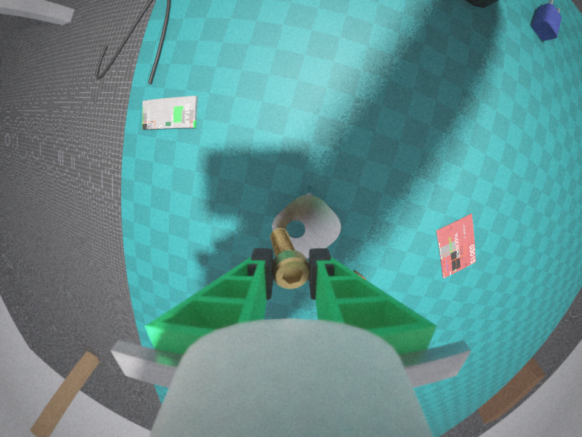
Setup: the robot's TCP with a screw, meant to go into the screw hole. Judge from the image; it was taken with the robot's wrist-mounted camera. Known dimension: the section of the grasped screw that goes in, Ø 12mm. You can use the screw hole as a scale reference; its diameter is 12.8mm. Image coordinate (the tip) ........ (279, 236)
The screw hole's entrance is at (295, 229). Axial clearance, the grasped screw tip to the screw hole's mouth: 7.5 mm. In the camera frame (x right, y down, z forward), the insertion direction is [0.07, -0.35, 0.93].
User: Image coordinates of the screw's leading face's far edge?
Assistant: (277, 244)
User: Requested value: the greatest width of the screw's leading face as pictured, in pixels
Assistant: 18 px
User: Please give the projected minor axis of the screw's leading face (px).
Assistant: 16 px
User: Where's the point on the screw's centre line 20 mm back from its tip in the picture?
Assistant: (284, 251)
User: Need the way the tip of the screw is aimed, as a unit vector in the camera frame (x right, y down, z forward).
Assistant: [-0.19, -0.36, 0.91]
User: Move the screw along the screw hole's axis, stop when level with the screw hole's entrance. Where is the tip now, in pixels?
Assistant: (280, 231)
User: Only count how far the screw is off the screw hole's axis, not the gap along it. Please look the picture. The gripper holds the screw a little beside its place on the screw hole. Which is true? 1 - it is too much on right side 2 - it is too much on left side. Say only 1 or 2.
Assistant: 2
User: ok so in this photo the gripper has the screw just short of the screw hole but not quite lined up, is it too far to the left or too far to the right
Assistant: too far to the left
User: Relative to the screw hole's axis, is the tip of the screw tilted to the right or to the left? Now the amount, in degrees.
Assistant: left, 15°
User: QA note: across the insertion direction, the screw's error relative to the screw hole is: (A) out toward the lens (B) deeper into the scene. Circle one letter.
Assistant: B
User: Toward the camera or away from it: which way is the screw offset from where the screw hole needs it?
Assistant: Away
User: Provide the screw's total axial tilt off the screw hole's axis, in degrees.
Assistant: 15°
